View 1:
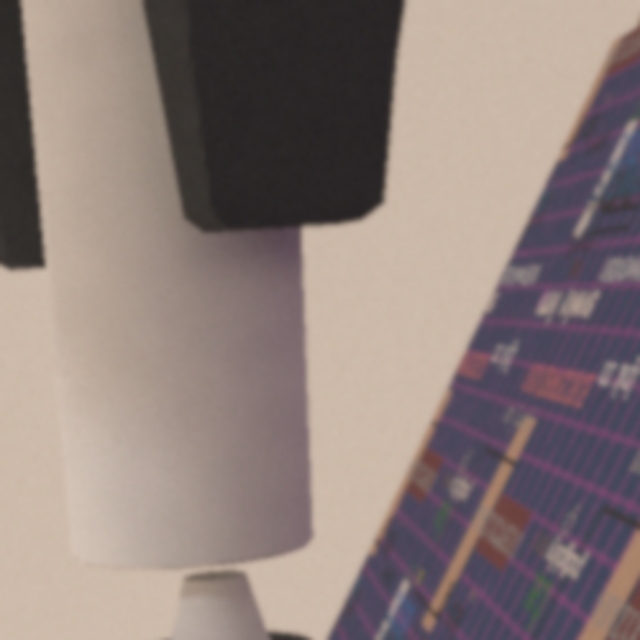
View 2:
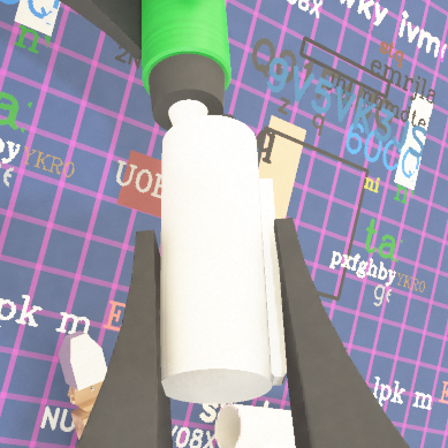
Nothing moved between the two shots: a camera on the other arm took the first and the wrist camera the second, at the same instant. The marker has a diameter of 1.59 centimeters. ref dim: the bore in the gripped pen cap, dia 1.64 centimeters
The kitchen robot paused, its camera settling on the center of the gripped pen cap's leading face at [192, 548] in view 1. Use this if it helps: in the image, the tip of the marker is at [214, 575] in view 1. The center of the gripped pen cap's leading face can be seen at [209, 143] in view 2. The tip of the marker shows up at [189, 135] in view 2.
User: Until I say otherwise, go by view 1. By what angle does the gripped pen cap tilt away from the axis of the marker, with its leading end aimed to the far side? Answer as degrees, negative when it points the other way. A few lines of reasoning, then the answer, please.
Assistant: If it were straight, the gripped pen cap would be seen about 82° from end-on
It's seen about 81° from end-on
Its tail end leans 82 - 81 = 1° to the near side, so its leading end points to the far side
=> 1

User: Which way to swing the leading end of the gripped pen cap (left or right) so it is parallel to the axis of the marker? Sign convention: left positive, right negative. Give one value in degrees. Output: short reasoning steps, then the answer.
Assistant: Leading end at [192, 548]
20 mm back along its center line: [174, 269]
If it were straight, that would be at [170, 270]
The difference has a component of 4.5 px right
At about 13.78 px/mm, that's 4.5 / 13.78 = 0.3 mm
Its tail end leans asin(0.3 / 20) = 1° that way, so its leading end points left
=> -1

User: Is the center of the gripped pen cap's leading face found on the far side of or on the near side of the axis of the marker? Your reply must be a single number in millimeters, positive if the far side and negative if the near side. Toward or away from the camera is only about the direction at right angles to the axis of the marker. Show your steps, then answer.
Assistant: View 1: leading end at [192, 548], marker at [214, 575]
View 2: leading end at [209, 143], marker at [189, 135]
Let g be the gap along the axis, d the offset away from view 1's camera, and s the offset to the right in view 1
s ≈ -1.5 mm
In view 1 it looks 2.2 mm out along the axis: 0.99 g + 0.15 d = 2.2
In view 2 it looks 3.9 mm across the axis (right is positive): 0.81 d - 0.58 s = 3.9
Solving: g = 1.7 mm, d = 3.7 mm
=> 3.7

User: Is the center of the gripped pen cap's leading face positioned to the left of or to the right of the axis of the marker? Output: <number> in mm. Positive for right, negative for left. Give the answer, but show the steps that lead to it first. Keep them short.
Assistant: Leading end at [192, 548], marker at [214, 575]
Gap along the axis ≈ 1.6 mm
Pushed straight on, it lands at [194, 569]
Its miss has a component of 19.7 px left
Scale that way ≈ 13.12 px/mm
Offset = 19.7 / 13.12 = 1.5 mm
=> -1.5

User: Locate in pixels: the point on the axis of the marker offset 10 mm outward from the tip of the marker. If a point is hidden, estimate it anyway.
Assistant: [204, 437]

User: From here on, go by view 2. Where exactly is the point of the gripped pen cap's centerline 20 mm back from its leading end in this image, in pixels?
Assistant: [211, 231]

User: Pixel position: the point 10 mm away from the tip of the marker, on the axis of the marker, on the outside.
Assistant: [190, 177]

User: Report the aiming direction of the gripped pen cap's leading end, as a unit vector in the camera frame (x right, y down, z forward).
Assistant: [0.00, -0.86, 0.50]

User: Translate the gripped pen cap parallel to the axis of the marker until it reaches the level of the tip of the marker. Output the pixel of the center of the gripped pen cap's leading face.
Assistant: [208, 137]

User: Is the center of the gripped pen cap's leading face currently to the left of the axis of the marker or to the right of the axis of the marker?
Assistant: Right

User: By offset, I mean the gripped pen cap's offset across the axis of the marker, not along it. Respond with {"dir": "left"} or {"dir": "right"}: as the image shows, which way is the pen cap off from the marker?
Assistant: {"dir": "right"}
